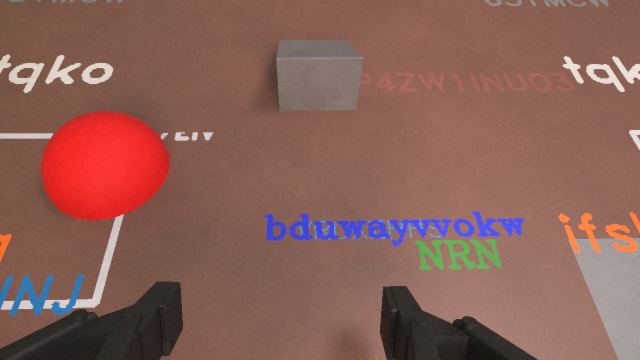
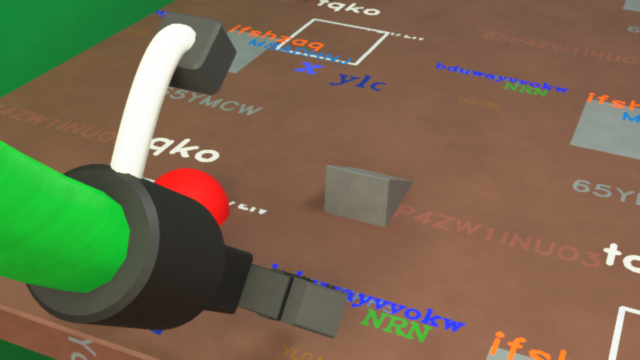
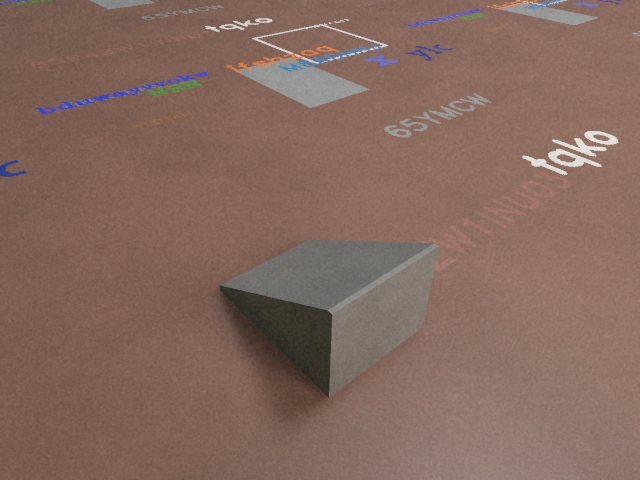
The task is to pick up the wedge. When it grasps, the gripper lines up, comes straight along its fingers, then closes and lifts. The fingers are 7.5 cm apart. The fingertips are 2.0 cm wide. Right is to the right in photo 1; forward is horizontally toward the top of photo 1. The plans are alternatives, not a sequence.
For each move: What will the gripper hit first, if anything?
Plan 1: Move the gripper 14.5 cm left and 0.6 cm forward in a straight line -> Nothing
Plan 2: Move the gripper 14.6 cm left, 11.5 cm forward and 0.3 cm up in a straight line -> The dome
